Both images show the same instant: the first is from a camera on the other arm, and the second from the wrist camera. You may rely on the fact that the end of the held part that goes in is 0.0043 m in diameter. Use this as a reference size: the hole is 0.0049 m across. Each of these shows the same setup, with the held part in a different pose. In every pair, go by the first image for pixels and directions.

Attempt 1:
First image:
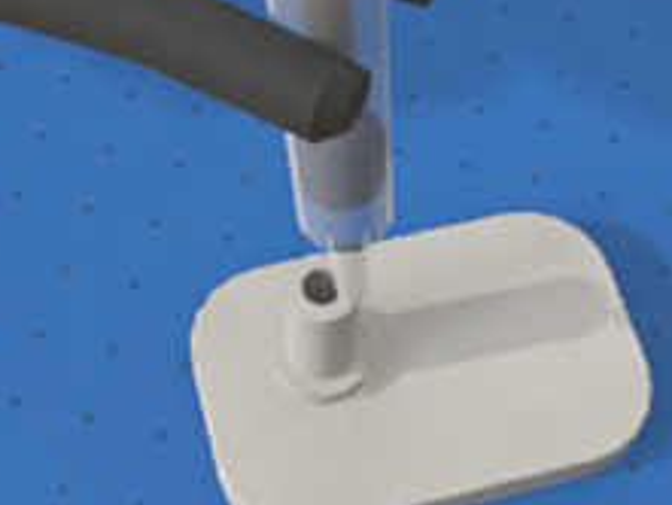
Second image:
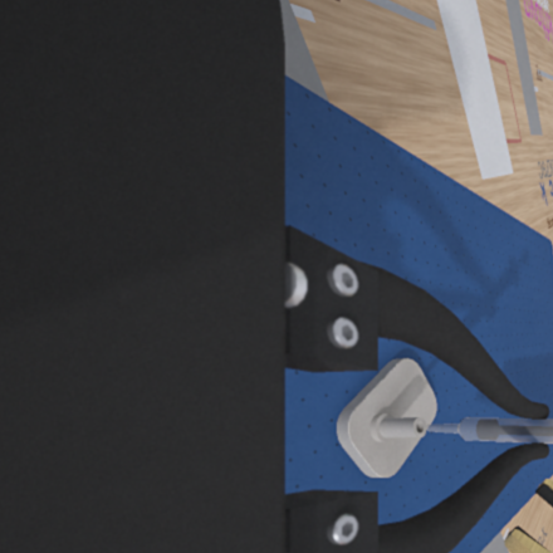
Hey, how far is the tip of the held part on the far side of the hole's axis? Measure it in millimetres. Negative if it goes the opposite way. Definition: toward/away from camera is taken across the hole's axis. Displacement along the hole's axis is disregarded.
-1.9
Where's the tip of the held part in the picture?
(352, 295)

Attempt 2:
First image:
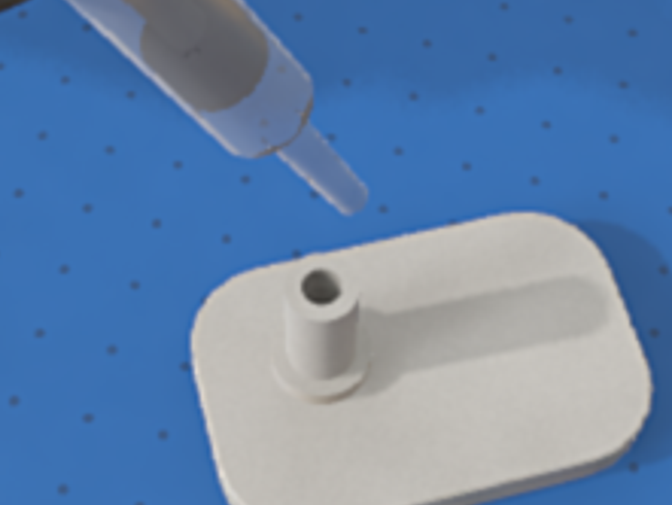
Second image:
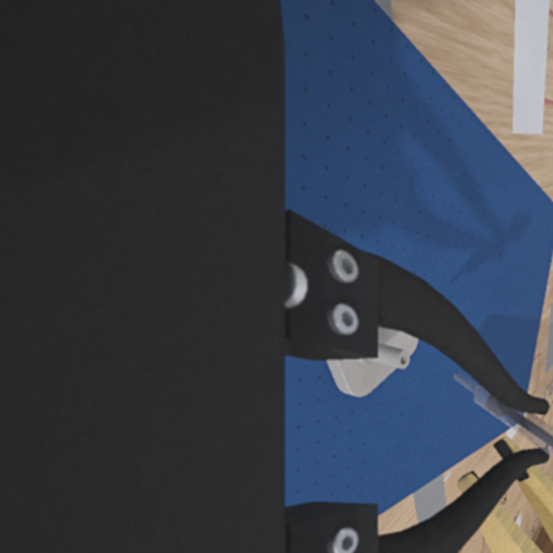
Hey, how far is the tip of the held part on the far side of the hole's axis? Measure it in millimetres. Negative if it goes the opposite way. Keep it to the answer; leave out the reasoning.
-2.8
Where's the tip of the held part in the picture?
(352, 198)
